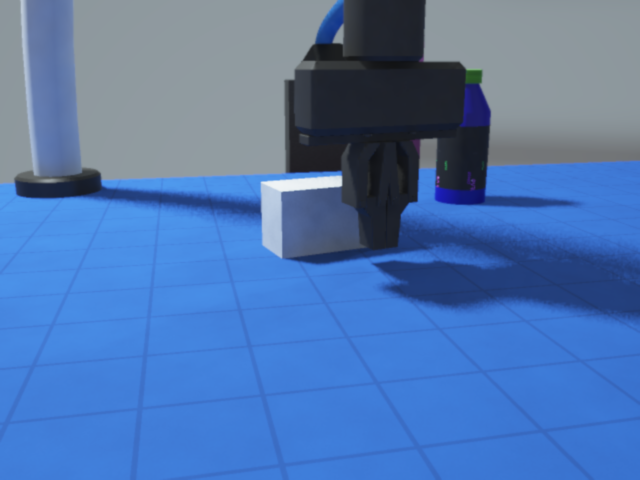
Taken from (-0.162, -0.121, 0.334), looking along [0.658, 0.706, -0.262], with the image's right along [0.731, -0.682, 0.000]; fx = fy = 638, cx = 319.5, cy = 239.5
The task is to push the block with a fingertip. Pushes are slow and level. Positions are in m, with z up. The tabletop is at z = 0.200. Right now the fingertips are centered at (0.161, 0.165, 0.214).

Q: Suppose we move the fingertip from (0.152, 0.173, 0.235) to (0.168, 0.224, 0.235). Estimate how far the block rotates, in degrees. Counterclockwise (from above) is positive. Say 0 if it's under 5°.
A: 0
